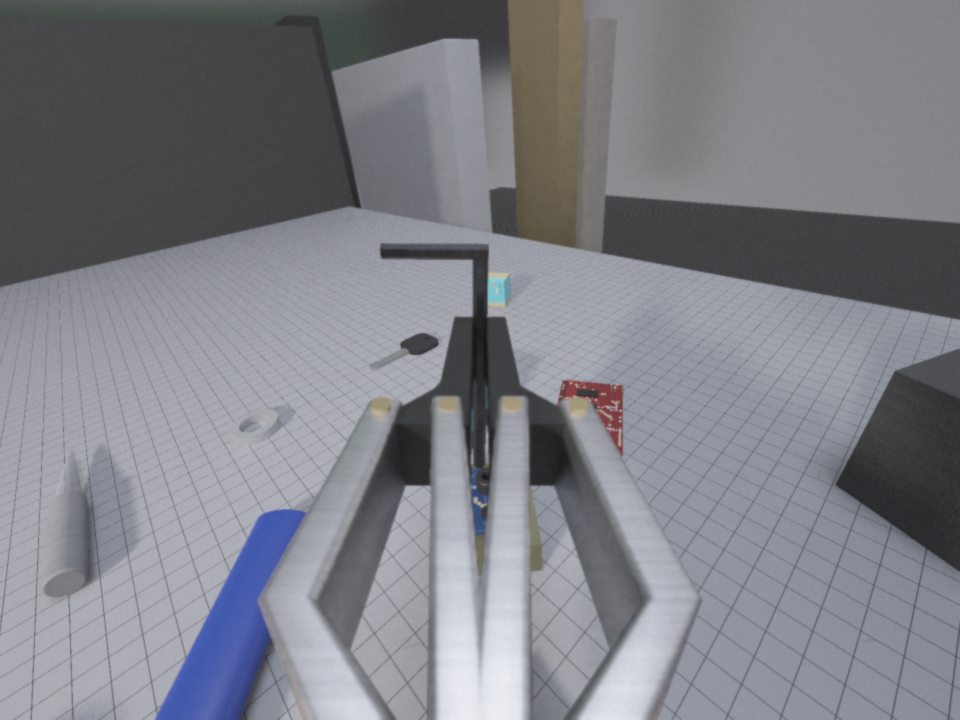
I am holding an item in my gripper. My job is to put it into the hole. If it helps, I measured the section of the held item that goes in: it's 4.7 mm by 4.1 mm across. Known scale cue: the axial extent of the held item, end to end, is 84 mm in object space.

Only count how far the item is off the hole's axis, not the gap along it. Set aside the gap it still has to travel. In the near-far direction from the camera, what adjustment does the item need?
Move it farther from the camera.

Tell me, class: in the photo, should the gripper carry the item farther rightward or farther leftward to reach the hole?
It should carry it farther rightward.

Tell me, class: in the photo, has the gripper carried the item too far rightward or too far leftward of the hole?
It has carried it too far leftward.

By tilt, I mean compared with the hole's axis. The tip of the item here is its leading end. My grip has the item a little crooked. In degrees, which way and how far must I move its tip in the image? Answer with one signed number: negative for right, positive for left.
-6°

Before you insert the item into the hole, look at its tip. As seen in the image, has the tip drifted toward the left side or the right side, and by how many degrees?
The left side, 6 degrees

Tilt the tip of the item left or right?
Right

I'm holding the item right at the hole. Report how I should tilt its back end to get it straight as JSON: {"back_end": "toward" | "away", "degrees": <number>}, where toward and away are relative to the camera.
{"back_end": "toward", "degrees": 2}

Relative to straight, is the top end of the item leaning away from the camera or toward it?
It leans 2 degrees away from the camera.
